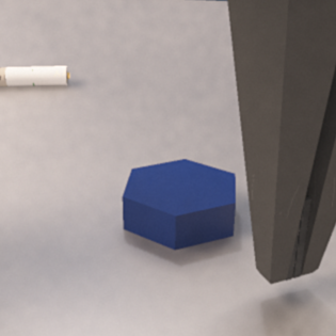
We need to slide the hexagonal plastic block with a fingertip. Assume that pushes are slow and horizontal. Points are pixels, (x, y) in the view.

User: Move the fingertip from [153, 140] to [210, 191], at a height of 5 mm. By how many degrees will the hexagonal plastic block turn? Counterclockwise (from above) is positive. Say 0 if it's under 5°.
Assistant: -18
